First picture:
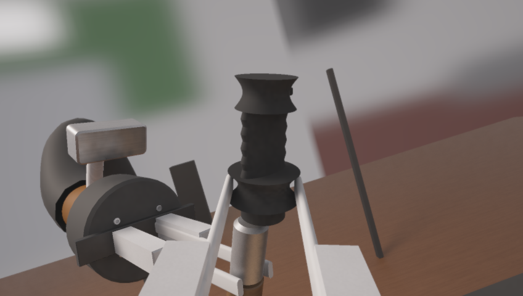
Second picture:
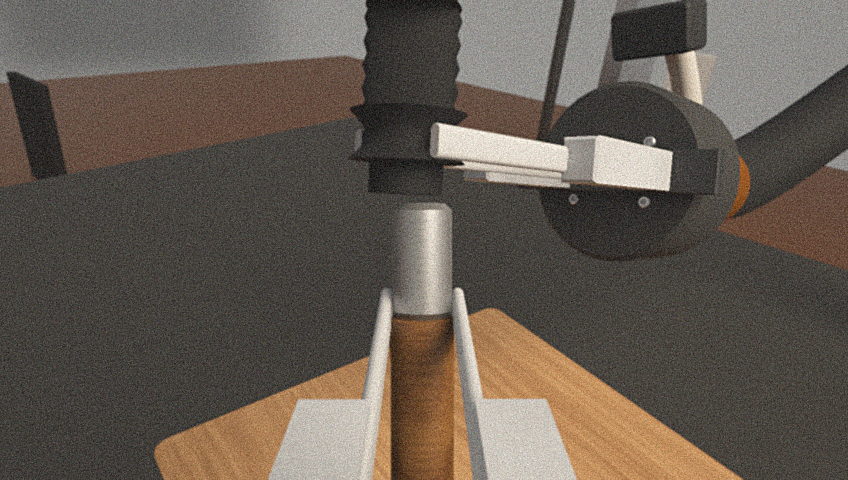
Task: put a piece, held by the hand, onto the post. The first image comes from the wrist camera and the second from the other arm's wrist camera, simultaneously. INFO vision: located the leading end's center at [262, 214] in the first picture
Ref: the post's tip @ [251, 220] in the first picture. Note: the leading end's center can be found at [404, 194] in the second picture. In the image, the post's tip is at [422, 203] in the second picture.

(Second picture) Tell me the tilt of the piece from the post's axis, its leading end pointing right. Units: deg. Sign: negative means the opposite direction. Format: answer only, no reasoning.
-3
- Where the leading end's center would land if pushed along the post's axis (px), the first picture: [262, 219]

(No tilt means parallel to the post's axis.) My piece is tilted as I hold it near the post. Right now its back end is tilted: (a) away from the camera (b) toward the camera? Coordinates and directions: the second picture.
b

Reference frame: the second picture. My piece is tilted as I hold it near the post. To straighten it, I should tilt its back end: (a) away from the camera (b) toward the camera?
a
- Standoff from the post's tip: 3 mm
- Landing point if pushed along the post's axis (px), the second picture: [404, 204]
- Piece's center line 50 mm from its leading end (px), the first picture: [265, 115]
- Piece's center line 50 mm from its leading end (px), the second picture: [413, 20]

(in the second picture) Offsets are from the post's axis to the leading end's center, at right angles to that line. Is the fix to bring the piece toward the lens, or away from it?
Toward the lens, 3 mm.
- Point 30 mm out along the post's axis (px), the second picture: [421, 100]
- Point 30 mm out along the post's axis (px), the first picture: [257, 164]
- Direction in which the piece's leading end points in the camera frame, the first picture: [-0.02, 0.95, 0.30]
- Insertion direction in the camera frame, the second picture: [0.00, 1.00, 0.03]

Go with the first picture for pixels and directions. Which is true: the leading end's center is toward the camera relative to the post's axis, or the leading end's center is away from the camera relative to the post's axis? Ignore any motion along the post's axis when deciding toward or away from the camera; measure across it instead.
Away
